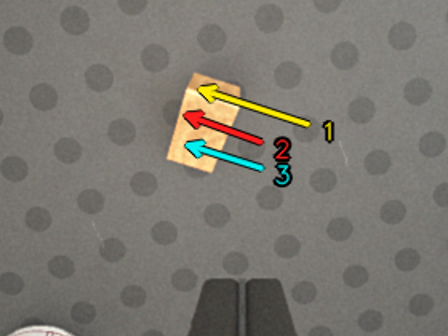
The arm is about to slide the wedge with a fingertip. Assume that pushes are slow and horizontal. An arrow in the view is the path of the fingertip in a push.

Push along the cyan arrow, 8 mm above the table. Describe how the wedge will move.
It slides, and turns clockwise by about 45° (seen from above).
